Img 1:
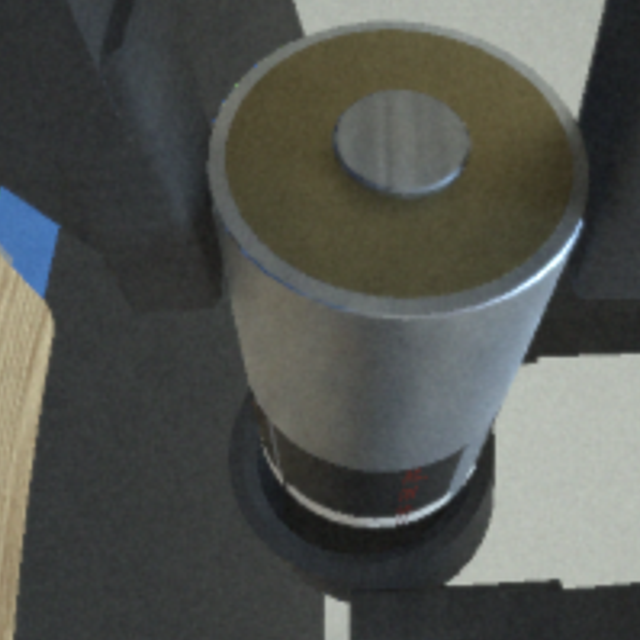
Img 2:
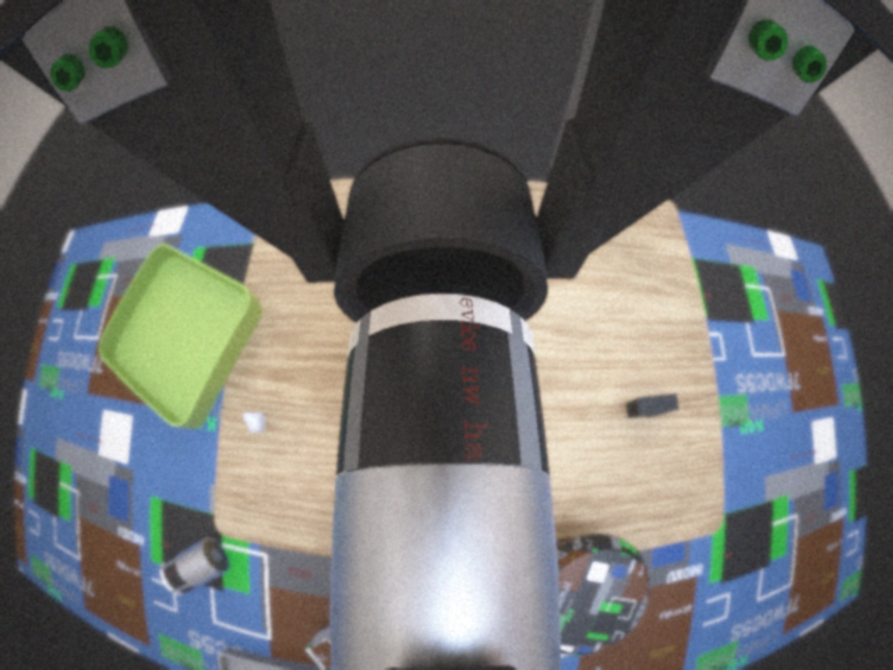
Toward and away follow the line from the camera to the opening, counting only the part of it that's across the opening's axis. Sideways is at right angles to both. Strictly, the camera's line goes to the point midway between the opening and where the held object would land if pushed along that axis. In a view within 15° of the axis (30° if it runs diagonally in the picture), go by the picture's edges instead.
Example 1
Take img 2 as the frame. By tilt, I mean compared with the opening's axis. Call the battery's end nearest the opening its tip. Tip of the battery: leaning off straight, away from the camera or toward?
Away
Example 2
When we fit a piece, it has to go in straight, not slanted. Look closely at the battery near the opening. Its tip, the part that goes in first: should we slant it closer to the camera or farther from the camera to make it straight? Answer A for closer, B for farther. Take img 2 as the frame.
A
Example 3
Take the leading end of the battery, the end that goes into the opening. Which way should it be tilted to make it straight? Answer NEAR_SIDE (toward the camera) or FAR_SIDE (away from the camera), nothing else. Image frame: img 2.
NEAR_SIDE
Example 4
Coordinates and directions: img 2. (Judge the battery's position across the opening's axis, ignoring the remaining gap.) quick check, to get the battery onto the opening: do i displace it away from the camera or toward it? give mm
away from the camera, 4 mm
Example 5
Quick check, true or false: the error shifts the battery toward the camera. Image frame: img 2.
True
